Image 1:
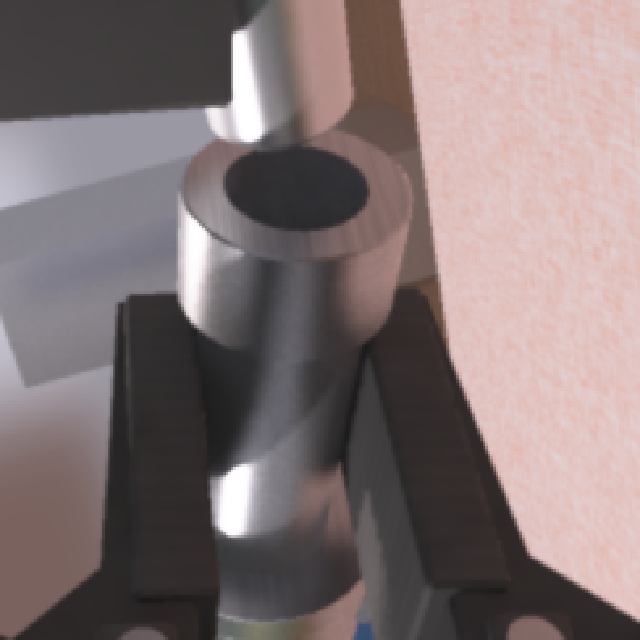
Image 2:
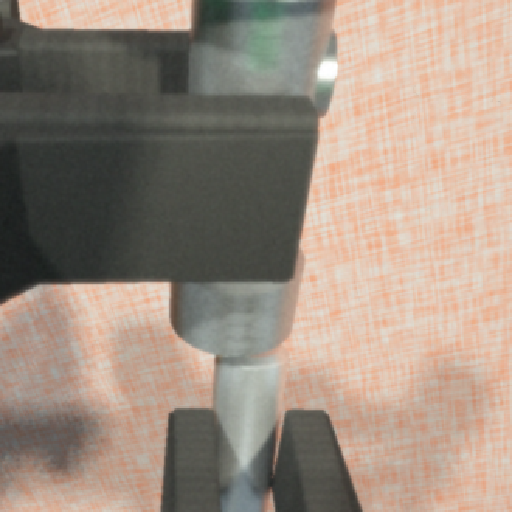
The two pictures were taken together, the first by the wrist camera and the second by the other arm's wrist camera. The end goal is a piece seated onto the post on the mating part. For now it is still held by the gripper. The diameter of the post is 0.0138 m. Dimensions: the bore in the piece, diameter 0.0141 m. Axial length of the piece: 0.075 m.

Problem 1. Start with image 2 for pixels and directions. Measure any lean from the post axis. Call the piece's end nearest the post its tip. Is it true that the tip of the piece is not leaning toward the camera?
Yes
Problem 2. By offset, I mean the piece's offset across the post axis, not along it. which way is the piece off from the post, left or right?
left
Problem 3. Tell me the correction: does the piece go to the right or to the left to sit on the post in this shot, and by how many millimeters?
To the right, 4.3 millimeters
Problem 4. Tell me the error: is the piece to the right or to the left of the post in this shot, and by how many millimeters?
To the left, 4.3 millimeters
